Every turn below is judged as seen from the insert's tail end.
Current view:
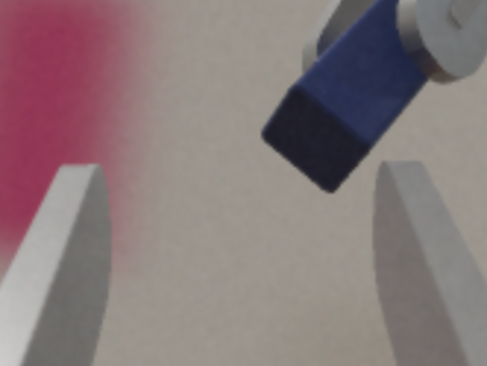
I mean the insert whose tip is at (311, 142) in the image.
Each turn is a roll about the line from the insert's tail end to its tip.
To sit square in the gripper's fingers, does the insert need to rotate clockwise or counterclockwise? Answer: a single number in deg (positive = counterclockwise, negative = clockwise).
24
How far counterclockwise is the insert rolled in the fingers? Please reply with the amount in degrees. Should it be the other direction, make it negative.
-24
